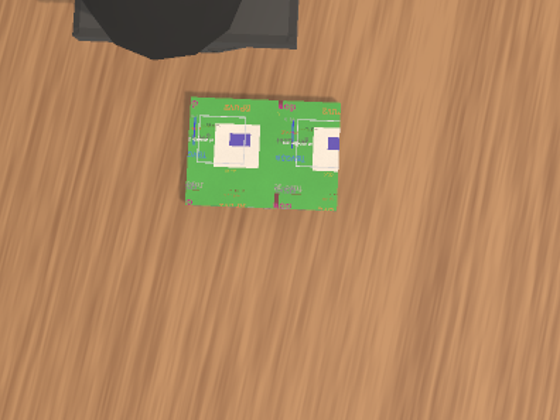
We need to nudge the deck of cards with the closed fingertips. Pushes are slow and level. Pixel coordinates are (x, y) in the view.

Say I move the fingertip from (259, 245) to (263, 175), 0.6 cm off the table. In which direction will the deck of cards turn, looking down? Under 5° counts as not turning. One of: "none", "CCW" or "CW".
none
